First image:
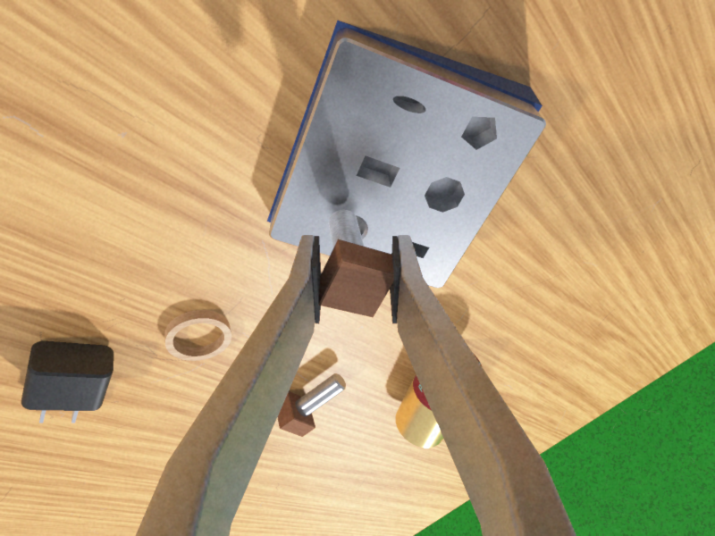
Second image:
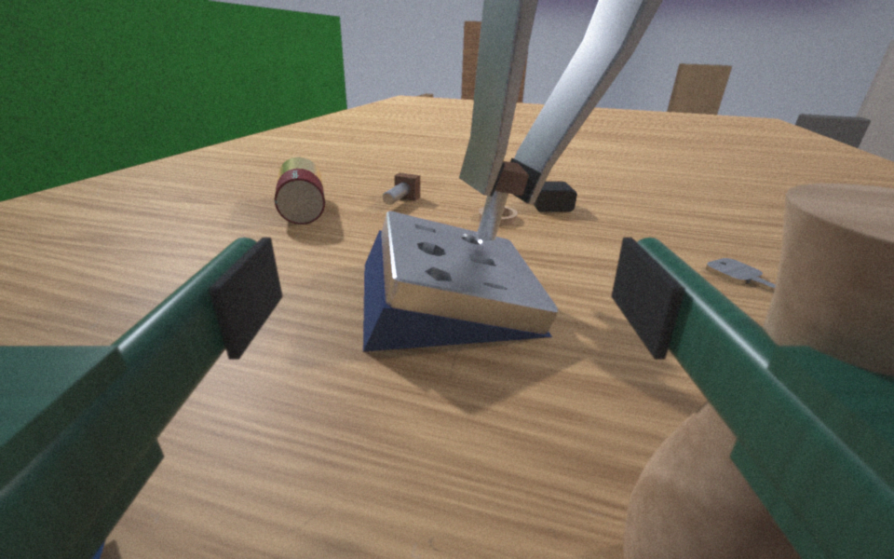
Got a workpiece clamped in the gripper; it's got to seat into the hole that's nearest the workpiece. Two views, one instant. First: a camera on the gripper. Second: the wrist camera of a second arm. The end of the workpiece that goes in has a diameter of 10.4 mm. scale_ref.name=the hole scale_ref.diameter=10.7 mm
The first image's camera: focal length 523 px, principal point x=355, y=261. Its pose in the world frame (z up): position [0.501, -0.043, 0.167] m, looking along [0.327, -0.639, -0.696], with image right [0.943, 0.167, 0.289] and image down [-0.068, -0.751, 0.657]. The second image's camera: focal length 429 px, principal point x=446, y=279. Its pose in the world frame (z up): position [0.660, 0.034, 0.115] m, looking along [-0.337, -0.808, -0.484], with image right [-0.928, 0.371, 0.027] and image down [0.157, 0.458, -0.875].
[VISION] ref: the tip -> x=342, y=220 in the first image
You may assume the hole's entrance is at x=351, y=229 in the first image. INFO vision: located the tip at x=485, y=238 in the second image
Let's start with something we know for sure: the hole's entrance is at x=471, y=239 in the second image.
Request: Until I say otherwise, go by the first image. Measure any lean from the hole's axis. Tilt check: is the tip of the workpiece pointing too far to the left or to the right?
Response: left
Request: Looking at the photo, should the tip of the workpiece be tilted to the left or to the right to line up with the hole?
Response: To the right.
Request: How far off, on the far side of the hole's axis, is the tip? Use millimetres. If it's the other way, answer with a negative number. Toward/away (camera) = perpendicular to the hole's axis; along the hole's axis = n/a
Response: -6.9
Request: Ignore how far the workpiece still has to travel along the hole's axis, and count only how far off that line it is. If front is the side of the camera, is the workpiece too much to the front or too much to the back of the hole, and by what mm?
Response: Too much to the front, 6.9 mm.
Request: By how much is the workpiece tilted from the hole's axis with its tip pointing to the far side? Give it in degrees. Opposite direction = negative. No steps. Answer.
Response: 0
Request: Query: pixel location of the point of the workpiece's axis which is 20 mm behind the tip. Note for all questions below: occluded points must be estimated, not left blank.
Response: x=349, y=252
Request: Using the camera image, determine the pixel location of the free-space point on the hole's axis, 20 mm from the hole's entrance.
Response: x=352, y=261
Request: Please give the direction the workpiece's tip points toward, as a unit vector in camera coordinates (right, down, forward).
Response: [-0.14, -0.60, 0.79]
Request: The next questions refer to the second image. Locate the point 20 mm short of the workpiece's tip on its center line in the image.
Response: x=495, y=203
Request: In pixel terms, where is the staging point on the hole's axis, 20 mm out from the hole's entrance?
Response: x=483, y=205
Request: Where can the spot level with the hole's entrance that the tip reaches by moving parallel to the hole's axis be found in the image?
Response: x=482, y=245
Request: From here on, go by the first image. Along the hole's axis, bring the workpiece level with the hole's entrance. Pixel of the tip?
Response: x=342, y=214
